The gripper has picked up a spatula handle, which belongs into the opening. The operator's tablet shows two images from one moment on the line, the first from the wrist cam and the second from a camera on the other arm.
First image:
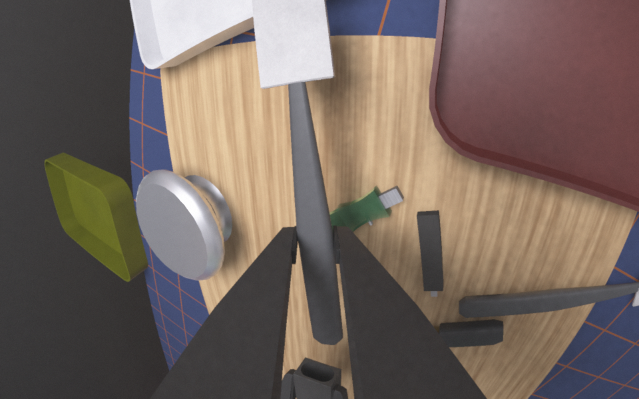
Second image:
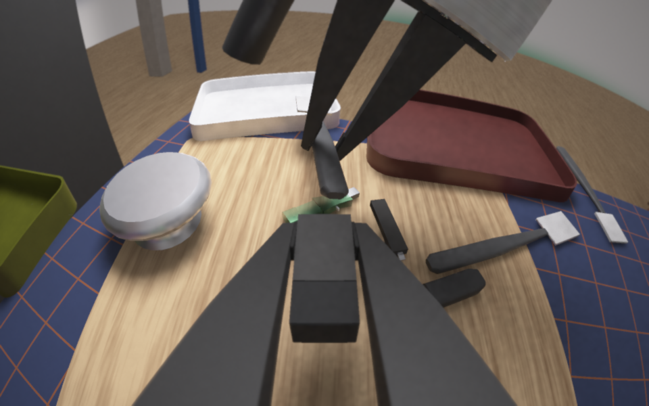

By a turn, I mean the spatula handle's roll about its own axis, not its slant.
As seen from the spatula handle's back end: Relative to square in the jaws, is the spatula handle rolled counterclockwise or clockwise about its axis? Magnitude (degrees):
Clockwise, 18 deg
